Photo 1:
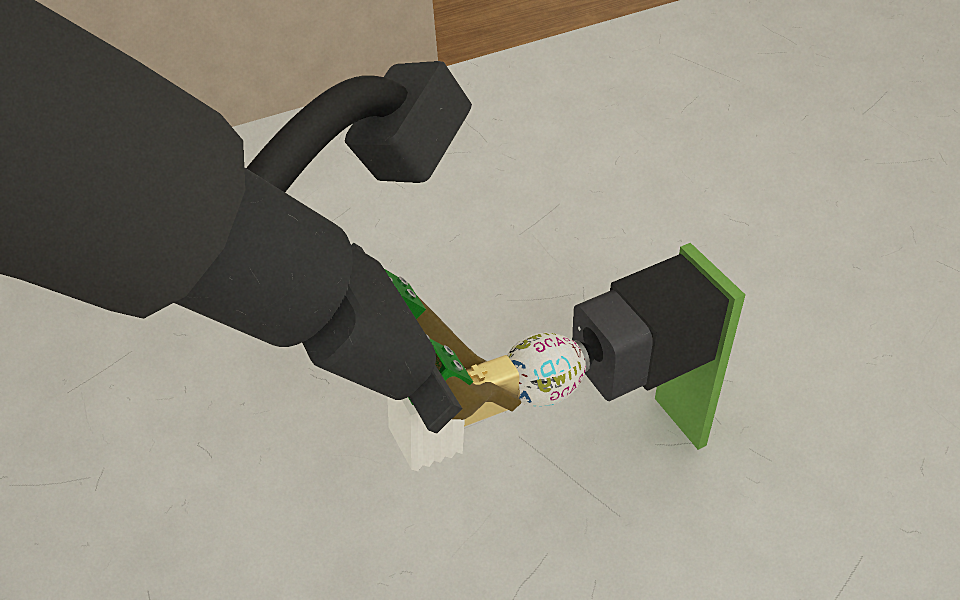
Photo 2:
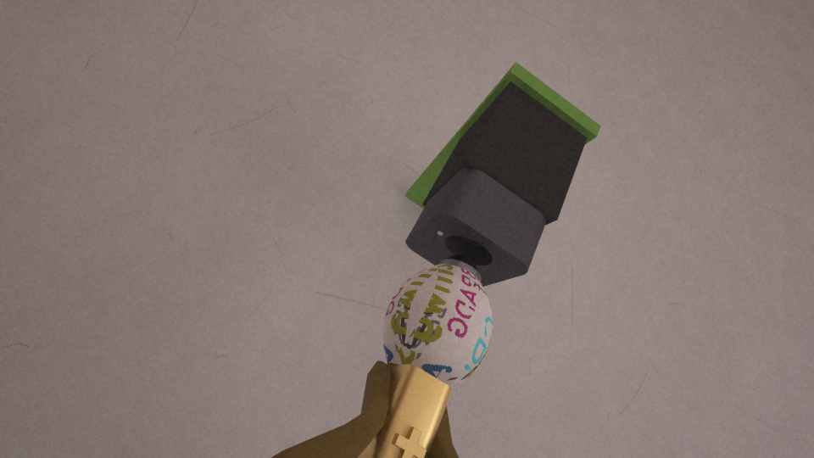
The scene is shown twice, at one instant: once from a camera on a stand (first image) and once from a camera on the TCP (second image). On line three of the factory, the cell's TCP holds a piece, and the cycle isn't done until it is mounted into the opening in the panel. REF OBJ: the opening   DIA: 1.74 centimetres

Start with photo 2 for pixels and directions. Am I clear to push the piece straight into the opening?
No. Tilt the piece's back end 2° left and 6° away from the camera, pivoting on its leading end. Shift the piece 3.2 mm toward the camera. Then slide it straight in.

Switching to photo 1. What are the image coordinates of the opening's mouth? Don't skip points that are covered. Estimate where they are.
(592, 344)

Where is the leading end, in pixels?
(588, 352)

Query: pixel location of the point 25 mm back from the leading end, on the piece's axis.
(542, 369)

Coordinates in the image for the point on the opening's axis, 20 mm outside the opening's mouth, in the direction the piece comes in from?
(555, 360)

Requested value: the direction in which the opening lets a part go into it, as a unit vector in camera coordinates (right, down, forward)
[0.89, -0.36, 0.29]

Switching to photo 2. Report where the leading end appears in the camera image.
(463, 261)

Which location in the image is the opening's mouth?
(468, 251)

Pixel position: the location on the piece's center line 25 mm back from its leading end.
(437, 326)

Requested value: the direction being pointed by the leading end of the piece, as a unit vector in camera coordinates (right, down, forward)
[0.41, -0.75, 0.51]

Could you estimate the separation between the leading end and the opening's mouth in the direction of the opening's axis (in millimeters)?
2.9 mm

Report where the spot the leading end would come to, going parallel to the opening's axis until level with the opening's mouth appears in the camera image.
(467, 255)

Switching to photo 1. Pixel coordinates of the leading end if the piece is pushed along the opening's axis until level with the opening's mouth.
(594, 350)
